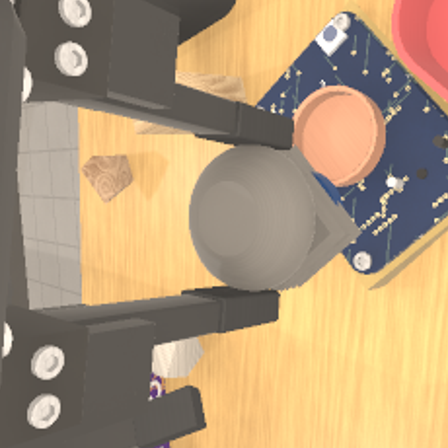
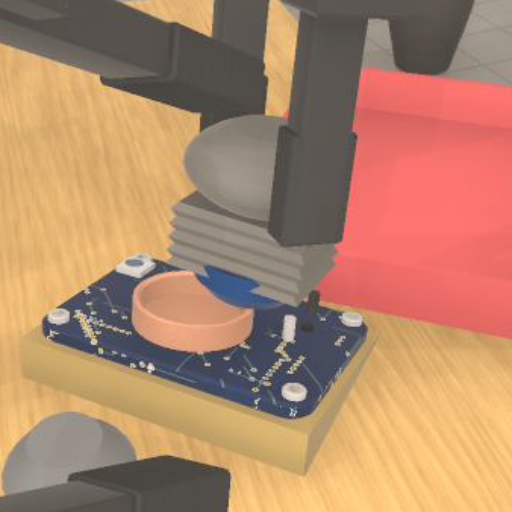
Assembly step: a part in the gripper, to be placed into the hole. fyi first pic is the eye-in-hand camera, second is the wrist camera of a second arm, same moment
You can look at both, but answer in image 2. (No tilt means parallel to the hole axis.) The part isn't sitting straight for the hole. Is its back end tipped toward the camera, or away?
Toward
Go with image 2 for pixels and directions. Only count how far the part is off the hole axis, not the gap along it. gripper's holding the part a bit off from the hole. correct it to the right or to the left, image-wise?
to the left
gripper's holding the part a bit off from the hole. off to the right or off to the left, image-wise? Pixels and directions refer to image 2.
to the right
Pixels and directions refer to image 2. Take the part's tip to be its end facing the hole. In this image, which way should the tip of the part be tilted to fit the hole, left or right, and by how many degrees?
Right, 2 degrees
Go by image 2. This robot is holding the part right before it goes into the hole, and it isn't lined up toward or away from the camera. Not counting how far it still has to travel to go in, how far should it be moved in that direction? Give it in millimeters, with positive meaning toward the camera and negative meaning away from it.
-25.0 mm
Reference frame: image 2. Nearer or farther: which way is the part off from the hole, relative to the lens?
Nearer
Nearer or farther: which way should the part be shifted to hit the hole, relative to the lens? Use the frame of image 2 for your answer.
Farther
